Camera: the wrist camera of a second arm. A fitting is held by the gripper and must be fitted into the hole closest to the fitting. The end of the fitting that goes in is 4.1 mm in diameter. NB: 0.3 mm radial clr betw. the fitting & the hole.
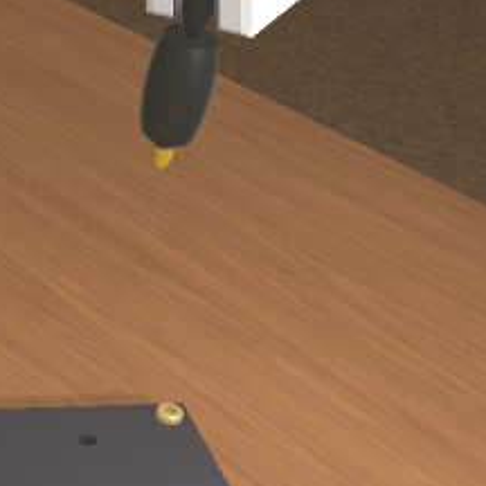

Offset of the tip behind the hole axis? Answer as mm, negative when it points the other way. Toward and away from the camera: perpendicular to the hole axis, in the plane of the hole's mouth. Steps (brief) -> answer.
Tip at [158, 165], hole at [86, 439]
Gap along the axis ≈ 66.4 mm
Pushed straight in, it lands at [106, 445]
Its miss has a component of 2.4 px toward the viewer
Scale that way ≈ 2.54 px/mm
Offset = 2.4 / 2.54 = 0.9 mm
Answer: -0.9
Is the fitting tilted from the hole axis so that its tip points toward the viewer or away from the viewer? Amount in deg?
away, 7°
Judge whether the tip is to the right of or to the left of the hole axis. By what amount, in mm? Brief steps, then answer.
Tip at [158, 165], hole at [86, 439]
Gap along the axis ≈ 66.4 mm
Pushed straight in, it lands at [106, 445]
Its miss has a component of 20.2 px to the right
Scale that way ≈ 4.41 px/mm
Offset = 20.2 / 4.41 = 4.6 mm
Answer: right, 4.6 mm
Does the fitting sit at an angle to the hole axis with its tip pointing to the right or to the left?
left
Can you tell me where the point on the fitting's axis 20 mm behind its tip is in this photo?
[183, 64]
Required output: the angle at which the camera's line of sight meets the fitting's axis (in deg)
63°
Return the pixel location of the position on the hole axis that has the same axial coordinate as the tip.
[135, 159]
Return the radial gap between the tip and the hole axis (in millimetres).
4.7 mm
